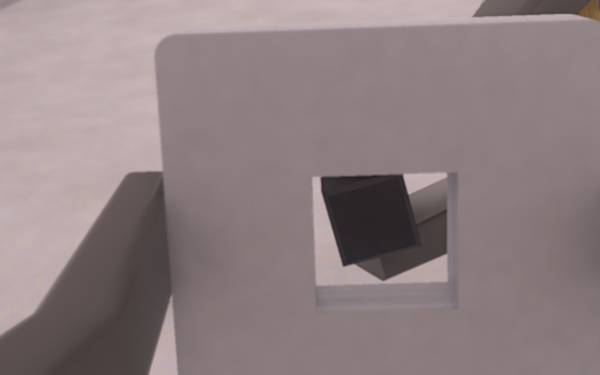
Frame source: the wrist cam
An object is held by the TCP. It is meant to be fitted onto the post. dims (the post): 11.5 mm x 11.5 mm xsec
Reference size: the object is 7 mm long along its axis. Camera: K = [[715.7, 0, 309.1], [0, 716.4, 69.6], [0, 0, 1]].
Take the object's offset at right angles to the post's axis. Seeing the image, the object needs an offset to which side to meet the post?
The left
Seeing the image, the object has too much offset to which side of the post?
The right
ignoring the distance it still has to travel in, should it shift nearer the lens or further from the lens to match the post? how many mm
further from the lens, 3.9 mm
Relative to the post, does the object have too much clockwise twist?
Yes.
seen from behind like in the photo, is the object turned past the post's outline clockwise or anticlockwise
clockwise
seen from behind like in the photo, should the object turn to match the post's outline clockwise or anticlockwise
anticlockwise
